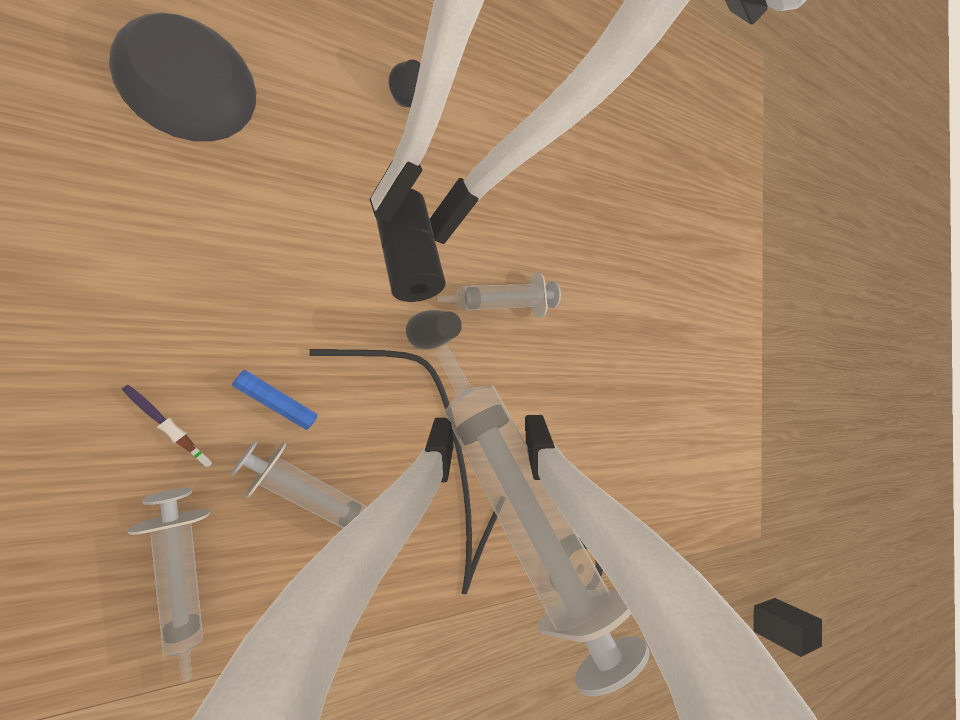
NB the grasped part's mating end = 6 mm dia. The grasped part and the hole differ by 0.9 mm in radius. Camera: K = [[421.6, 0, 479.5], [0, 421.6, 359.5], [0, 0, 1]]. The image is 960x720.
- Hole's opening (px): (419, 289)
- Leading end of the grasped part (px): (441, 349)
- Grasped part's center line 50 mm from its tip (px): (509, 475)
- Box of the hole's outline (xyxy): [409, 283, 428, 294]
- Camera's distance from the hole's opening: 16.8 cm
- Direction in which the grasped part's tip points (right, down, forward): [-0.47, -0.84, 0.26]
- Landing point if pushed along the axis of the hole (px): (426, 282)

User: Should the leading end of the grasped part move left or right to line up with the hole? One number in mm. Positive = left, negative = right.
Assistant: +3.2

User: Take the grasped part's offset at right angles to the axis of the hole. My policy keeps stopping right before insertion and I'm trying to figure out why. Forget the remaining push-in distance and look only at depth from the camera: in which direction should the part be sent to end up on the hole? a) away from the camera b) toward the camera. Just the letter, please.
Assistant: a

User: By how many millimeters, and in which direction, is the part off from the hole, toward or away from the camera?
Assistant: 3.8 mm toward the camera
